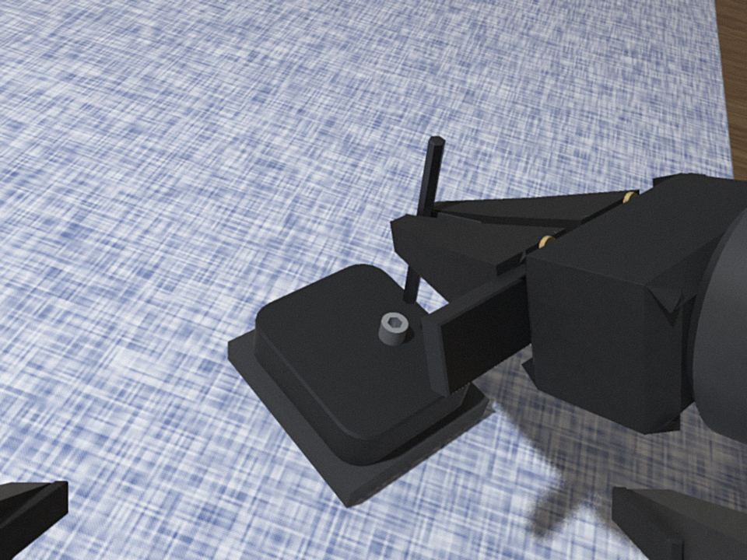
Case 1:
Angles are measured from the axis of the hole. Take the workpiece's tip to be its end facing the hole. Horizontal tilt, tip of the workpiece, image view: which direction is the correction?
Left
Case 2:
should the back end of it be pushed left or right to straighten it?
right
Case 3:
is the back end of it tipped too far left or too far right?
left
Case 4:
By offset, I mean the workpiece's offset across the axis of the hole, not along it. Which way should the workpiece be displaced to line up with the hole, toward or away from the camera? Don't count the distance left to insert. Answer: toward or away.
toward
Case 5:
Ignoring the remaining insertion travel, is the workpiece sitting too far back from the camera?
Yes.
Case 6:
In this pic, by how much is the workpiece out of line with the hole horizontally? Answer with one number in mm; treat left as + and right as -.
-3 mm
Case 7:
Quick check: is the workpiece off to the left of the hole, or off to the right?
It's off to the right.
